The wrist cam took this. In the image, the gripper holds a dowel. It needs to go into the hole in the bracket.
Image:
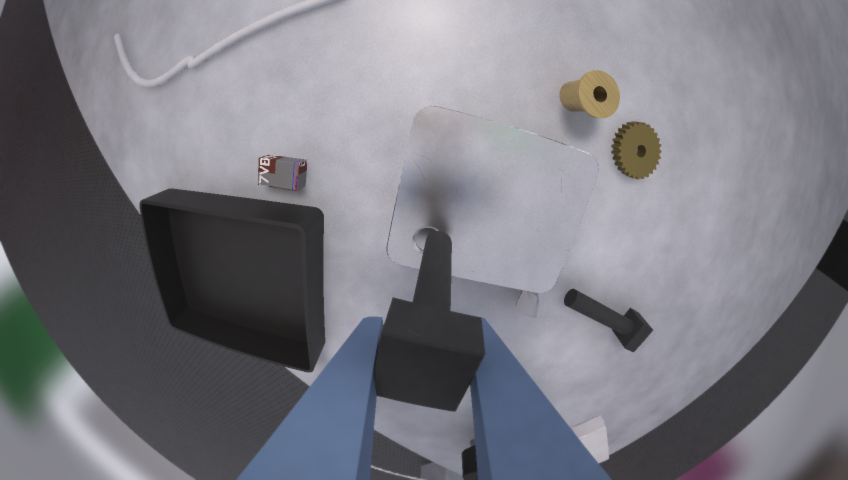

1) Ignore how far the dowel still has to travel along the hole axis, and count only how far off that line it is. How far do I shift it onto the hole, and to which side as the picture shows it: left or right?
4.9 mm to the left
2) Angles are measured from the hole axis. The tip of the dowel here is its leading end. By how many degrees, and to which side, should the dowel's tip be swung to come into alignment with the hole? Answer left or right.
3 degrees, left
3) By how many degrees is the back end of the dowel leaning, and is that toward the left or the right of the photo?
3°, toward the left.
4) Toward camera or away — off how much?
2.2 mm toward the camera.
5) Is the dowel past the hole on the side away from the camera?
No
